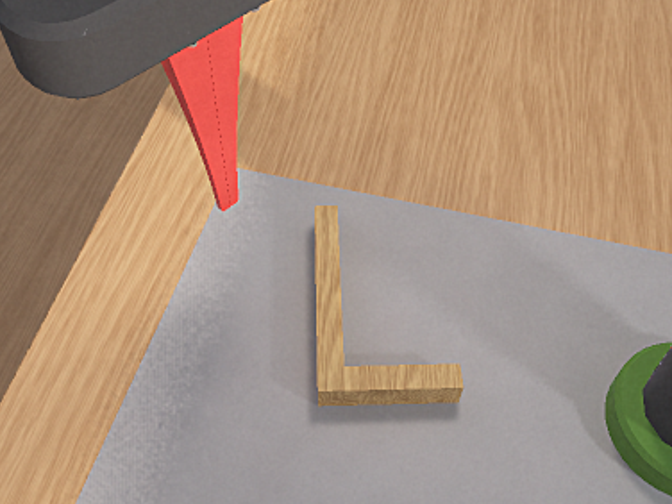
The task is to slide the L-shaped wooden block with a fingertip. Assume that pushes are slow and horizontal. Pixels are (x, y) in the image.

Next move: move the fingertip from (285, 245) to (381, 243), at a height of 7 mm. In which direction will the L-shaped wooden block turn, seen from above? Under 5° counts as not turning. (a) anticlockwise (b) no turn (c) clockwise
c

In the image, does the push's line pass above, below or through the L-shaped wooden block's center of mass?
Above it

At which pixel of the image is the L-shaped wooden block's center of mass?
(351, 325)

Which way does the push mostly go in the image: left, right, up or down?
right
